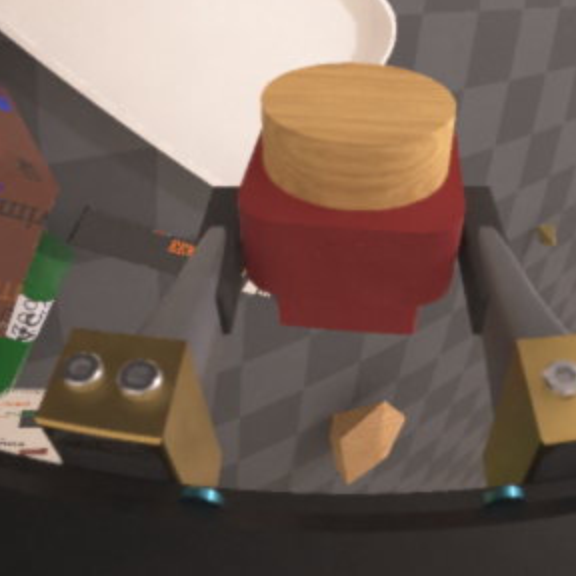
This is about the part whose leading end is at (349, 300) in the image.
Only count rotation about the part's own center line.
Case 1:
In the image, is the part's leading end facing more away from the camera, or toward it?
away
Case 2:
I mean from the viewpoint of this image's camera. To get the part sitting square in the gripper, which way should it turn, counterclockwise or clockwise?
counterclockwise
